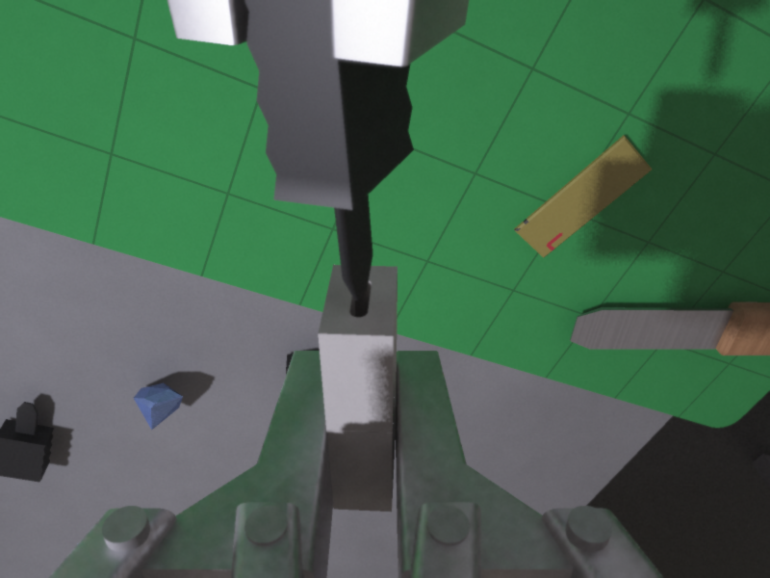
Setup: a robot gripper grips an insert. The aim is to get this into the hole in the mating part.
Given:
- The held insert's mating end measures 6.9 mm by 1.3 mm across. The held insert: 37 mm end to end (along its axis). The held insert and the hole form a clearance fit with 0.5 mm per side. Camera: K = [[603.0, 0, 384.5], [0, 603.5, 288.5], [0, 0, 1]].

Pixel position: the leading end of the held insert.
[360, 294]

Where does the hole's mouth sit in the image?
[360, 297]

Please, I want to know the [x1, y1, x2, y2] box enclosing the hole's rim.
[349, 279, 371, 317]

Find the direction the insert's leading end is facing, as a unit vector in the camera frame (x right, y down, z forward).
[0.06, 0.84, 0.54]

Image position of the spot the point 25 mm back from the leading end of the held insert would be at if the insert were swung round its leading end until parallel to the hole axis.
[354, 85]

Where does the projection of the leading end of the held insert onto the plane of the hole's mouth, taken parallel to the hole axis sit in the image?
[361, 305]

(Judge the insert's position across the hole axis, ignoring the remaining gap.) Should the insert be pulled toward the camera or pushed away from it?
pushed

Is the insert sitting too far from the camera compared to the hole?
No

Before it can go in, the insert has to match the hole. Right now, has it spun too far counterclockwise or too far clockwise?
clockwise

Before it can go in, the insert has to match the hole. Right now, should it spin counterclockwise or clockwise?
counterclockwise

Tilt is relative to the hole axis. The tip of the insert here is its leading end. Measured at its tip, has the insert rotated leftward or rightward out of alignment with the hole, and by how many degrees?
Rightward, 3.2°

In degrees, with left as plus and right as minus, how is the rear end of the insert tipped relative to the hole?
+3.2°

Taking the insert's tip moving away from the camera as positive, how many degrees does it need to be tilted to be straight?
3.8°

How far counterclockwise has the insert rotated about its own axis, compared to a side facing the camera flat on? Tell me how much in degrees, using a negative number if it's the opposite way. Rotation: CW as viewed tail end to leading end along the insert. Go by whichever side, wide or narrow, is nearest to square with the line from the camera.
-27.7
